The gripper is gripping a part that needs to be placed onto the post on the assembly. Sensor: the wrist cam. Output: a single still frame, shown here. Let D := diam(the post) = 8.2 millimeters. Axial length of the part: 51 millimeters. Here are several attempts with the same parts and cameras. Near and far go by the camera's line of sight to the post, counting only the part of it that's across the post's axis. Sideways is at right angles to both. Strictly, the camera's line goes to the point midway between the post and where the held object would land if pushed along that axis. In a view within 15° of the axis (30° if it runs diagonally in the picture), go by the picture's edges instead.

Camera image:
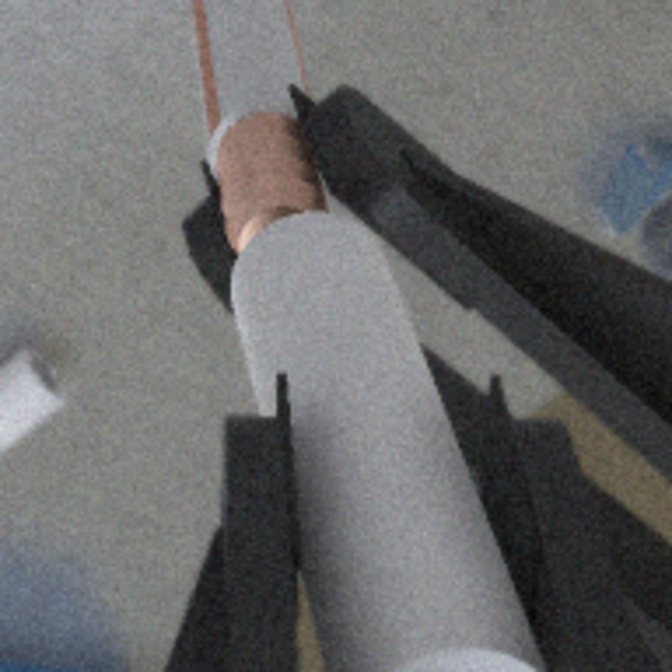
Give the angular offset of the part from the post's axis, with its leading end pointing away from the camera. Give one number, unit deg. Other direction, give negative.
0
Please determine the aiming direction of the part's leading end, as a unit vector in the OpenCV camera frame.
[-0.06, -0.41, 0.91]

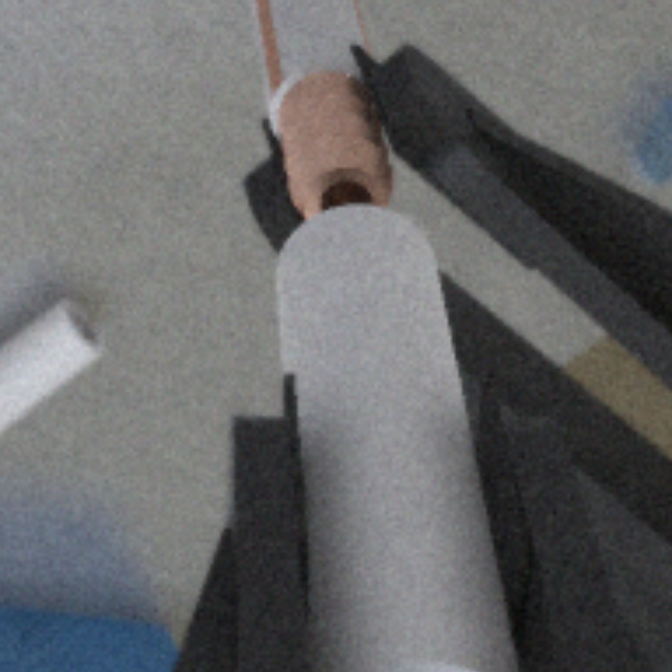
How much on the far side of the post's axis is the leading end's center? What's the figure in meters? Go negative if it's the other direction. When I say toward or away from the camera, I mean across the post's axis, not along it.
0.0016
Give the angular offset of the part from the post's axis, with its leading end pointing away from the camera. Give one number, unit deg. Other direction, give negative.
1
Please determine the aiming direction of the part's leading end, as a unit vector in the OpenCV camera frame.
[0.04, -0.44, 0.90]

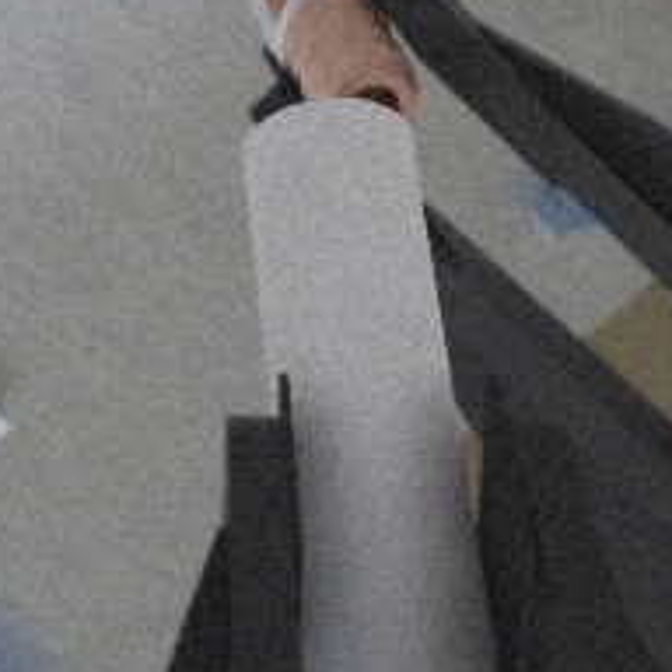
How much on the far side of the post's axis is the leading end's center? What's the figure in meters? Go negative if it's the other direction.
-0.0023
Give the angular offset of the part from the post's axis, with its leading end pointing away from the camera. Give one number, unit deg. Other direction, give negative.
-31
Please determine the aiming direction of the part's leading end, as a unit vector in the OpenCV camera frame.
[-0.06, -0.84, 0.55]

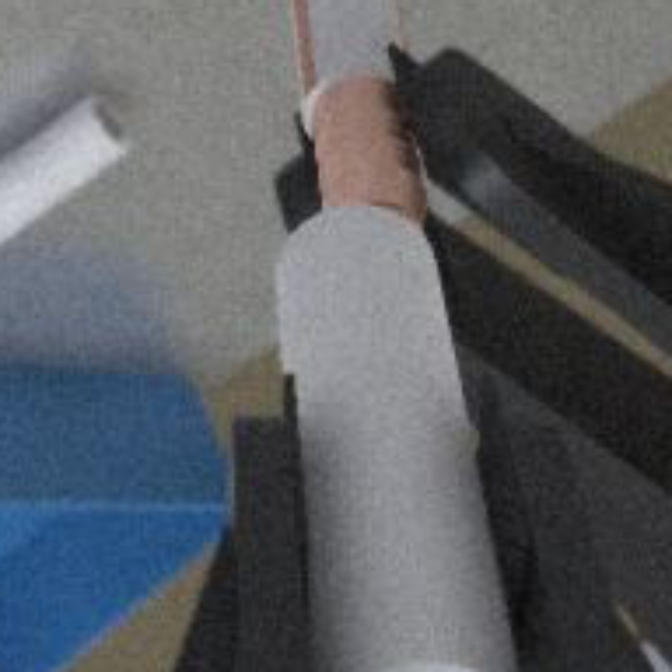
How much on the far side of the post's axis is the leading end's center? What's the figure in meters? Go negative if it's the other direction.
-0.0004
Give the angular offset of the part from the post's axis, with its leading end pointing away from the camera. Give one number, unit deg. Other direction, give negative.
10
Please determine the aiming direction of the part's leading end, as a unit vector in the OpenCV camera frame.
[0.04, -0.44, 0.90]

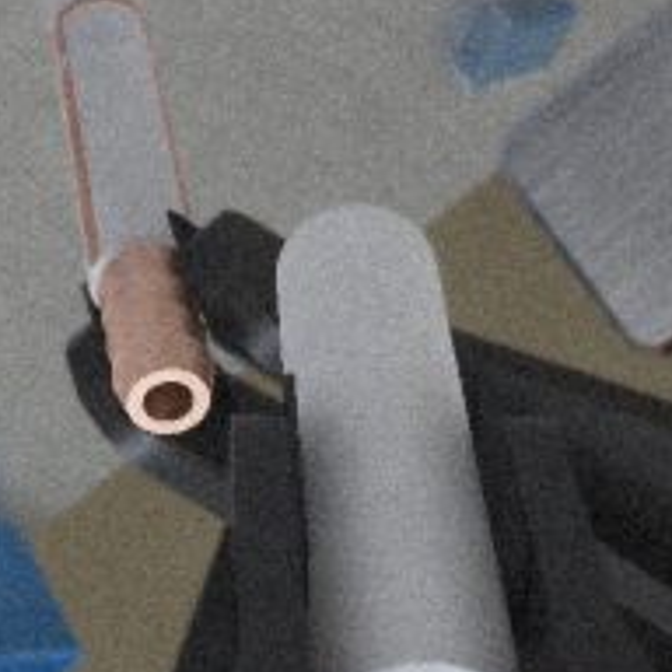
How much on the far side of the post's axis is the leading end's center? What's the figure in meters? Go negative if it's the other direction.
-0.0089
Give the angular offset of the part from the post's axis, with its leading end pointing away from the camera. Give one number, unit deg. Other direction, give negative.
8
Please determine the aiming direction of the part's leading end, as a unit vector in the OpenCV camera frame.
[0.04, -0.44, 0.90]

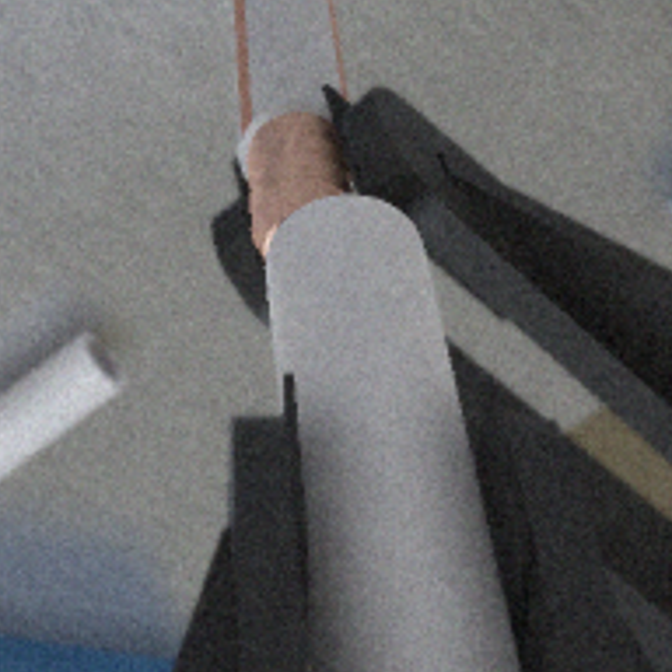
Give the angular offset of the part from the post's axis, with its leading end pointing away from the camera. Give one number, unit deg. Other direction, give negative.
-2
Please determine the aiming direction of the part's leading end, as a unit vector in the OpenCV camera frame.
[0.01, -0.47, 0.88]

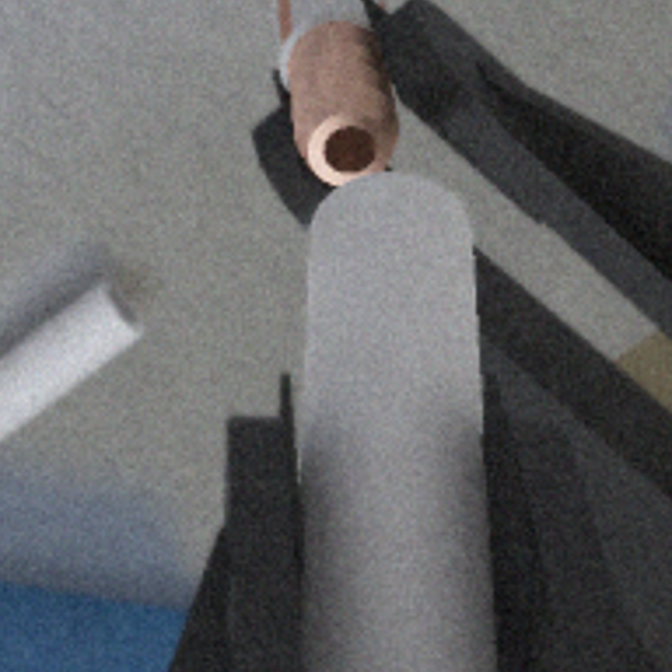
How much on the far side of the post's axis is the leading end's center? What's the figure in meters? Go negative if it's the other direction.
0.0027
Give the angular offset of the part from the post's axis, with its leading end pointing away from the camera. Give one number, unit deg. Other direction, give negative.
-7
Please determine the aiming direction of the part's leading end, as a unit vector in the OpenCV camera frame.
[0.11, -0.55, 0.83]

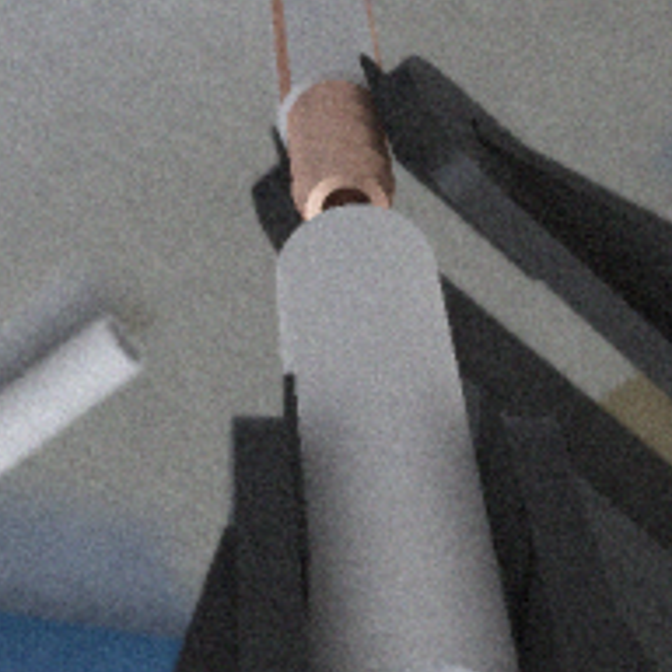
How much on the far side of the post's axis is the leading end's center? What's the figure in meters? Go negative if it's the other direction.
0.0000
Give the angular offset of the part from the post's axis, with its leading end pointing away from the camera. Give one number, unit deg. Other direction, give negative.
0
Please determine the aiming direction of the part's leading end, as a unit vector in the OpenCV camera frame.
[0.04, -0.44, 0.90]
